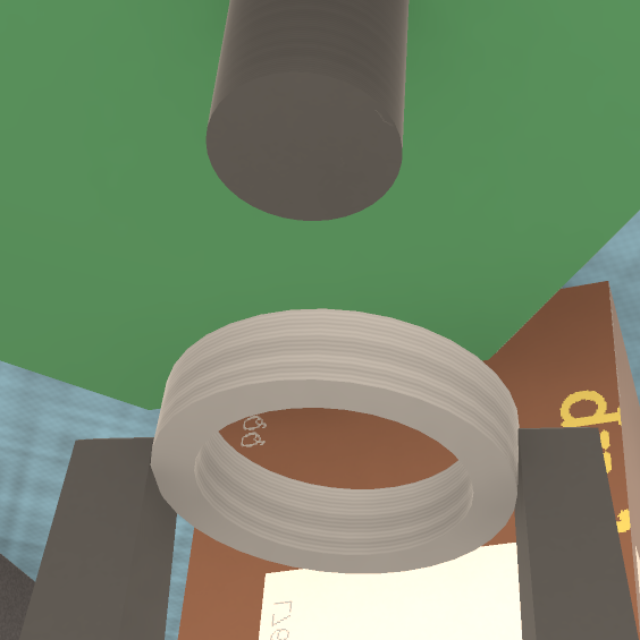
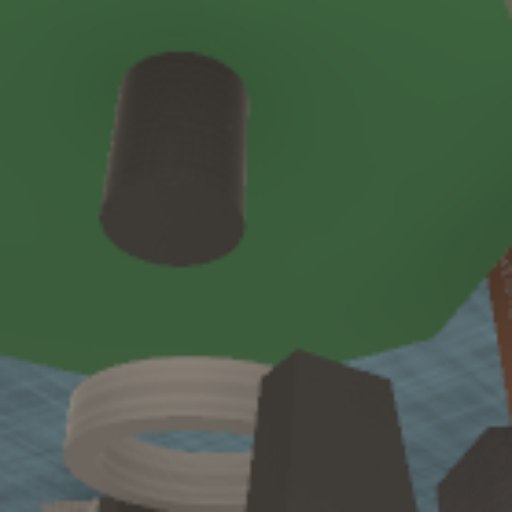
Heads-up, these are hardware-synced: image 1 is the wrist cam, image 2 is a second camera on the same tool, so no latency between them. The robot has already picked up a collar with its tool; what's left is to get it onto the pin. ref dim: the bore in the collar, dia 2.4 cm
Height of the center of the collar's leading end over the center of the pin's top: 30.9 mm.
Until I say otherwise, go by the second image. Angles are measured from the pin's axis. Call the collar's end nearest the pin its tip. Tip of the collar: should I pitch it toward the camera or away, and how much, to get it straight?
Away, 3°
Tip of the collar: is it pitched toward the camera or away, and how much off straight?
Toward, 3°
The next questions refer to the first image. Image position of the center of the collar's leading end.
(342, 418)
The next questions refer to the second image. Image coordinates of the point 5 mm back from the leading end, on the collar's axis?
(204, 453)
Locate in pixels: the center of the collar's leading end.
(205, 415)
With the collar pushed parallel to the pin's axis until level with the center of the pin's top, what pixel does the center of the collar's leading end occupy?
(215, 215)
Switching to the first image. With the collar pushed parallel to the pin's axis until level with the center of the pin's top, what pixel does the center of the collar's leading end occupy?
(359, 178)
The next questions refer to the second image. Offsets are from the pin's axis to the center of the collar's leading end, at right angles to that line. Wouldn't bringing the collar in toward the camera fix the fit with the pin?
No
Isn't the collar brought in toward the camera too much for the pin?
Yes
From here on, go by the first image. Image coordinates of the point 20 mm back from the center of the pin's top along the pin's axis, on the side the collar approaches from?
(288, 298)
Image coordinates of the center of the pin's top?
(304, 151)
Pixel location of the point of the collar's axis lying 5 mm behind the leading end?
(336, 466)
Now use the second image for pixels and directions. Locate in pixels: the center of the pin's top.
(172, 224)
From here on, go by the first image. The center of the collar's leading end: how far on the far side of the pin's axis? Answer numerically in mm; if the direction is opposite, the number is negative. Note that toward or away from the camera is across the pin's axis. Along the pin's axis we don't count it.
3.0
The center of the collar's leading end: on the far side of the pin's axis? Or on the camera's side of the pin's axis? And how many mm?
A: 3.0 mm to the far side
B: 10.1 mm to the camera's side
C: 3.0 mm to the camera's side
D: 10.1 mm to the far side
A
